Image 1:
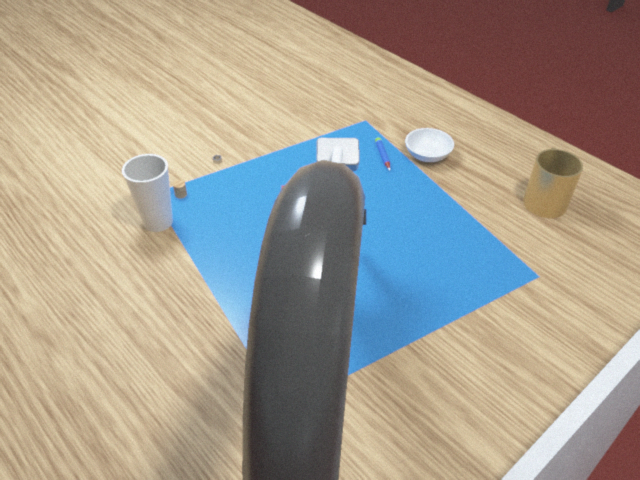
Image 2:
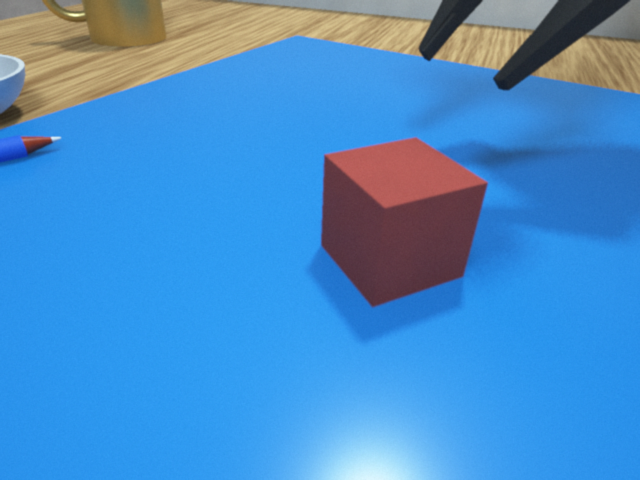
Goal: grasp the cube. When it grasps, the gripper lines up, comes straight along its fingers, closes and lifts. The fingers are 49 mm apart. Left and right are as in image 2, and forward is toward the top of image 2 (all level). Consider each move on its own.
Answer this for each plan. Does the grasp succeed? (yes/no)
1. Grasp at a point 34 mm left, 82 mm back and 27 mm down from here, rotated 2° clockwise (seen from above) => yes
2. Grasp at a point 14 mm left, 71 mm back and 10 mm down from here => no
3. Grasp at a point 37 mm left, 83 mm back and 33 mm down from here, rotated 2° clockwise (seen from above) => yes
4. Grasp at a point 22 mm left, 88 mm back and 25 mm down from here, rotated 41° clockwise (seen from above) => no
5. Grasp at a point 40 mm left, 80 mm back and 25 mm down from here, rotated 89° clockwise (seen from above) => yes
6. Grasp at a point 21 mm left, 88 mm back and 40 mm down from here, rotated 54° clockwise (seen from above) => no
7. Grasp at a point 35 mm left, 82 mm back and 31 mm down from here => yes
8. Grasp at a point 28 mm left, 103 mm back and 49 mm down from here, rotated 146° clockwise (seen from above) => no
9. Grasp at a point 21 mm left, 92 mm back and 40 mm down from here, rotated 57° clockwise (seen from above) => no
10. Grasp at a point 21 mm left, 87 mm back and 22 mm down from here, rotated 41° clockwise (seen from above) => no
